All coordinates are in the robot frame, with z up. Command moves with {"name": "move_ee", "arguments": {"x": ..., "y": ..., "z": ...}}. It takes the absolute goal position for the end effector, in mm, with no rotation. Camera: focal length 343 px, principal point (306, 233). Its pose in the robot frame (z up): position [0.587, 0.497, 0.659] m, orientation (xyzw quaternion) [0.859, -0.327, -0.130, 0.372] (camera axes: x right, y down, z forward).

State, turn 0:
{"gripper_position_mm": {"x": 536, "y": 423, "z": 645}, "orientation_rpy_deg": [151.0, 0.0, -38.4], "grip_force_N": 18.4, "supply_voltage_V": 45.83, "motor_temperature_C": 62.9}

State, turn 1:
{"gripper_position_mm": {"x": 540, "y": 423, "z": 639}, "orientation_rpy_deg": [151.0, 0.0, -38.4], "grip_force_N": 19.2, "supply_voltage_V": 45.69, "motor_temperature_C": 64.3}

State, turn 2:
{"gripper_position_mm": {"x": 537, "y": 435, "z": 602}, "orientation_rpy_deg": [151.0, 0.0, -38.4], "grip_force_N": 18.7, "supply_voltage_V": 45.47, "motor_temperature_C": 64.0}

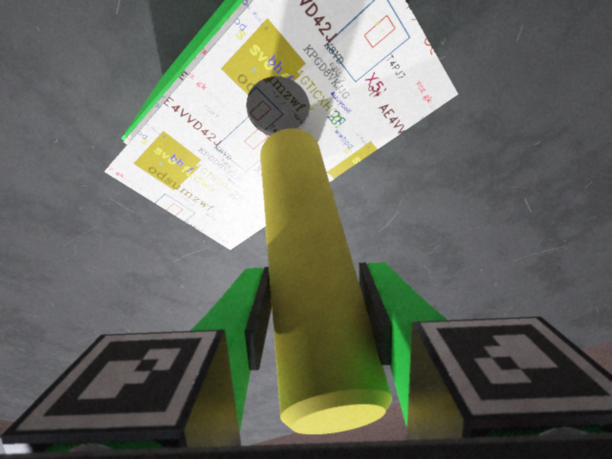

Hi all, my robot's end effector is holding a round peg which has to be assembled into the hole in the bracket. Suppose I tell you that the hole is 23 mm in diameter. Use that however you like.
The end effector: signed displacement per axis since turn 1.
{"x": -3, "y": 12, "z": -37}
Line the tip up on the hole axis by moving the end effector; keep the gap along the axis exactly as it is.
{"name": "move_ee", "arguments": {"x": 544, "y": 448, "z": 602}}
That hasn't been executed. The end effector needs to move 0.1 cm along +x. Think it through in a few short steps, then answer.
Now at {"x": 537, "y": 435, "z": 602}
Move by {"x": 1, "y": 0, "z": 0}
x: 537 + 1 = 538
y: 435 + 0 = 435
z: 602 + 0 = 602
Final answer: {"name": "move_ee", "arguments": {"x": 538, "y": 435, "z": 602}}
